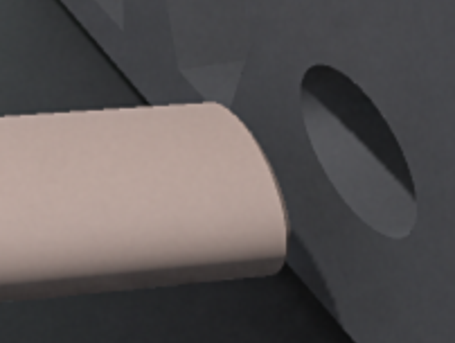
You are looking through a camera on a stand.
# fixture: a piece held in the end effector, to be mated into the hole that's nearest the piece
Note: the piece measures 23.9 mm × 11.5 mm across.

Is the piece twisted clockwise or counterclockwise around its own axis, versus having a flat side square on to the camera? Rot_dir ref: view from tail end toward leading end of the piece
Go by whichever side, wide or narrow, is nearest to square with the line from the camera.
clockwise
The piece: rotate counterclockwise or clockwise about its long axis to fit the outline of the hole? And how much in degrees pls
1.2° counterclockwise
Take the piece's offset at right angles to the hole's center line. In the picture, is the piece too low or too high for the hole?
It's too low in the picture.
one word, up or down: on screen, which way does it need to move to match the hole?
up
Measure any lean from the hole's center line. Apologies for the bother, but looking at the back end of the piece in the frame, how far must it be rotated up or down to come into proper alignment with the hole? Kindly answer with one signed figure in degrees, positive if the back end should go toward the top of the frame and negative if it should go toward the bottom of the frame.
-5.1°
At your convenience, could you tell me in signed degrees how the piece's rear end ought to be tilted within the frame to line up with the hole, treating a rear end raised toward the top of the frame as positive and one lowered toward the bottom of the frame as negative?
-5.1°
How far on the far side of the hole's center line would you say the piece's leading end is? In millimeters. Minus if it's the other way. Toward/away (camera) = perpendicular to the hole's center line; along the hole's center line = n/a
+9.7
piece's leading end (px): (245, 186)
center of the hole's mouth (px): (356, 149)
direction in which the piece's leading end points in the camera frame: [0.87, -0.05, 0.49]
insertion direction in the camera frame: [0.86, -0.13, 0.49]
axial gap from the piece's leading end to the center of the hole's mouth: 6.8 mm
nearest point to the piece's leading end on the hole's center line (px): (281, 162)
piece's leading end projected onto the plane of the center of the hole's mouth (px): (317, 173)
